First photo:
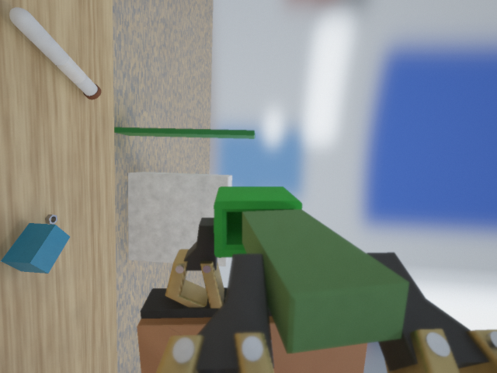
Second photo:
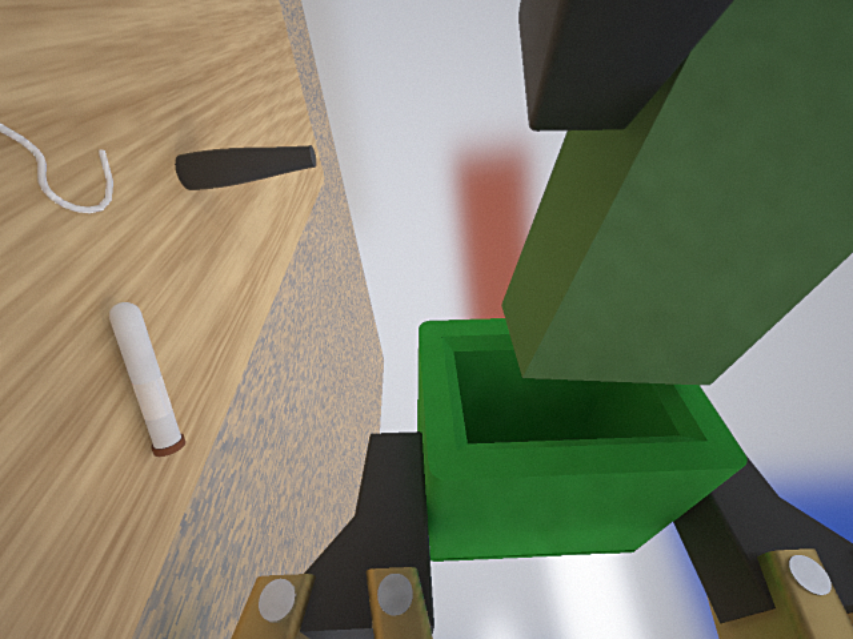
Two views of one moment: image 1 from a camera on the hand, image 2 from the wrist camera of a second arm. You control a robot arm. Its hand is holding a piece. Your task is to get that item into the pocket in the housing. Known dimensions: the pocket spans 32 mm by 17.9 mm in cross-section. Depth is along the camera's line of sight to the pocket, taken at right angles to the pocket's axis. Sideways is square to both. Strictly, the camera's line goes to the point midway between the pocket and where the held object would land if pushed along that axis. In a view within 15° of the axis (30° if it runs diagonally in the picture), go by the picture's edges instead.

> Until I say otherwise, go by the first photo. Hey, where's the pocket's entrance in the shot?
(257, 229)

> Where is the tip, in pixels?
(271, 224)

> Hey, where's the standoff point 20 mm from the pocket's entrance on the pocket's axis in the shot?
(263, 247)

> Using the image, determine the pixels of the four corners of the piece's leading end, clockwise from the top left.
(243, 212), (299, 210), (297, 236), (243, 239)

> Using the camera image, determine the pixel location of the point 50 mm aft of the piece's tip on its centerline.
(322, 286)

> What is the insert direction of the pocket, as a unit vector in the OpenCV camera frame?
[-0.03, -0.18, 0.98]

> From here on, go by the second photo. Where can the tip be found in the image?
(597, 346)

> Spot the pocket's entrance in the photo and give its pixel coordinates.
(559, 382)

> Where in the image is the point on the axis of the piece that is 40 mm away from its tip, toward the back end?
(786, 63)

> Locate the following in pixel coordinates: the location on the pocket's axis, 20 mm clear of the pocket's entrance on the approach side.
(600, 288)

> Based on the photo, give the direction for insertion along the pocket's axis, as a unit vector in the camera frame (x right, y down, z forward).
[0.01, 0.71, 0.70]

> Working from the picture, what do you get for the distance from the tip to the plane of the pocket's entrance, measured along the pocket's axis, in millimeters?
4 mm

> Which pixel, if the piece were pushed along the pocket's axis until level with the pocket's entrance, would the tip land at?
(589, 362)

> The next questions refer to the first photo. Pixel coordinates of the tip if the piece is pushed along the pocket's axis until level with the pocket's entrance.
(270, 222)

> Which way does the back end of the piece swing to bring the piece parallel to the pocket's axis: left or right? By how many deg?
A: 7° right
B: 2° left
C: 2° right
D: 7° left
D

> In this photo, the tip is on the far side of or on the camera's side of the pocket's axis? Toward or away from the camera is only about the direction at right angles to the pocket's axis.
Camera's side

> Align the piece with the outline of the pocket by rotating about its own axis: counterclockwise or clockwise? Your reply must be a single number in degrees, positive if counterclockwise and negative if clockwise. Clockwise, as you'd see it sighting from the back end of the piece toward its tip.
0

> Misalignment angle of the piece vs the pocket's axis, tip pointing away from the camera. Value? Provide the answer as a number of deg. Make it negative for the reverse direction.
-3

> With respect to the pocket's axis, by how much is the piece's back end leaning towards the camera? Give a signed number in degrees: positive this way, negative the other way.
-3
